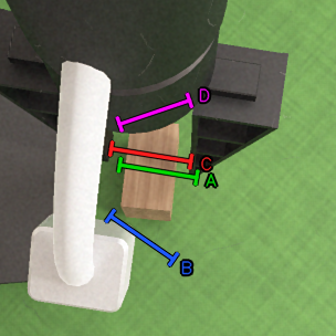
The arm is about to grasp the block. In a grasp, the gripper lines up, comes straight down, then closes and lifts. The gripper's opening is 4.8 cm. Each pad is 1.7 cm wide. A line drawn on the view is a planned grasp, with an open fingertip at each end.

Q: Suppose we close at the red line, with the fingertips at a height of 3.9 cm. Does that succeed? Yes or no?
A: No
